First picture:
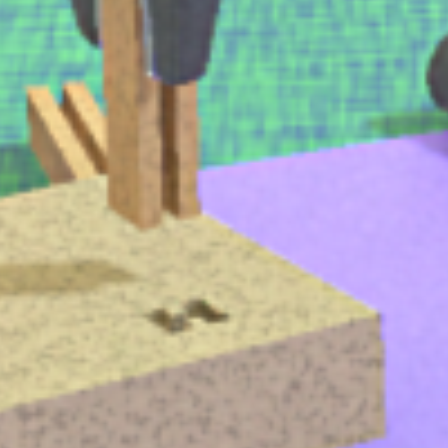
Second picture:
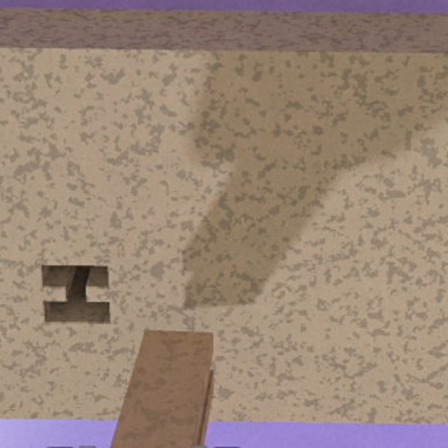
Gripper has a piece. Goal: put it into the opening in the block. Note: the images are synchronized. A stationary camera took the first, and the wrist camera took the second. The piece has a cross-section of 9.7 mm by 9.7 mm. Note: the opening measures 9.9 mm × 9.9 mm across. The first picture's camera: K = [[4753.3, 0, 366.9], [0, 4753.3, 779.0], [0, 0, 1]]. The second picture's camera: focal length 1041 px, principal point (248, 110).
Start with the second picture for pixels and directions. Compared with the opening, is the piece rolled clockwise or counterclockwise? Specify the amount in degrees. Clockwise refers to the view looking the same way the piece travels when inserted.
counterclockwise, 1°

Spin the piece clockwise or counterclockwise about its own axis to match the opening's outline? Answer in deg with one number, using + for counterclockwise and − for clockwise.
-1

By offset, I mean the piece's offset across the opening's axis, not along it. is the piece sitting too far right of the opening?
yes

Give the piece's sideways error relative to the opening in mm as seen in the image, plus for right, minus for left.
+16.7 mm

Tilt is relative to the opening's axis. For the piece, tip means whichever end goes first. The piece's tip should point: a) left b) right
a

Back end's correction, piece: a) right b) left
a

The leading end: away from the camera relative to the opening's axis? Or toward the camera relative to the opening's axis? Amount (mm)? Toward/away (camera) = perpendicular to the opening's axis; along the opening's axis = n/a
away, 1.5 mm

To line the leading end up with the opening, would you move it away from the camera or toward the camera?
toward
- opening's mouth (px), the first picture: (185, 315)
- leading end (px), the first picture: (154, 211)
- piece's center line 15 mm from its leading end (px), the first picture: (151, 114)
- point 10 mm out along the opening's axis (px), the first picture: (181, 248)
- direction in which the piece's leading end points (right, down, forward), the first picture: [0.01, 0.86, 0.52]
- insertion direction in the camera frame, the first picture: [0.03, 0.89, 0.45]
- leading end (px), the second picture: (179, 360)
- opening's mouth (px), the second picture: (75, 294)
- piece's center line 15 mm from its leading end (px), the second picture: (164, 427)
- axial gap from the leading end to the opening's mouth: 9.7 mm
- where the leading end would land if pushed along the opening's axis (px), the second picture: (183, 321)
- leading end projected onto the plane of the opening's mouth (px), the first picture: (158, 275)
